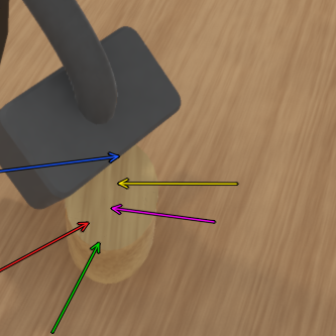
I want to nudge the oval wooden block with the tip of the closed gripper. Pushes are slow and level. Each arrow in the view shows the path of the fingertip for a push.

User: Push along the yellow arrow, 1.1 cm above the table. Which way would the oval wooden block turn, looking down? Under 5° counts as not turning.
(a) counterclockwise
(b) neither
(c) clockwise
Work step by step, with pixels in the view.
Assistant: The push goes from (236, 183) to (119, 183).
In the view, it goes mostly left.
The center of mass is at (111, 208).
The push's line passes above the center of mass.
Pushing left, above the center of mass, turns it counterclockwise.
Answer: a
